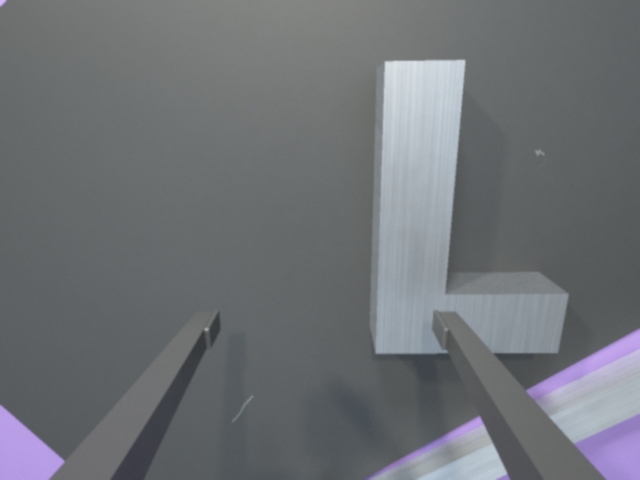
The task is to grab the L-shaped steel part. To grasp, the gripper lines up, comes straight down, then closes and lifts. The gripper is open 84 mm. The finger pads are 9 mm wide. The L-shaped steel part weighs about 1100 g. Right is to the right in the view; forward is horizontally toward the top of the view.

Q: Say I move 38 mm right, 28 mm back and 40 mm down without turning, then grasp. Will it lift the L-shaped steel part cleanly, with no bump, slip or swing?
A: No

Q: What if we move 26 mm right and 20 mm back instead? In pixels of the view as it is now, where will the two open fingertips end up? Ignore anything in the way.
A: (288, 363) and (493, 364)

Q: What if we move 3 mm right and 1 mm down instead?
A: (228, 318) and (439, 318)

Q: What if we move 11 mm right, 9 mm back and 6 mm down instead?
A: (252, 332) and (453, 332)

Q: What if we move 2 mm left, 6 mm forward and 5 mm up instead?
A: (211, 311) and (432, 311)

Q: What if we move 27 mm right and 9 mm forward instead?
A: (288, 299) and (505, 299)
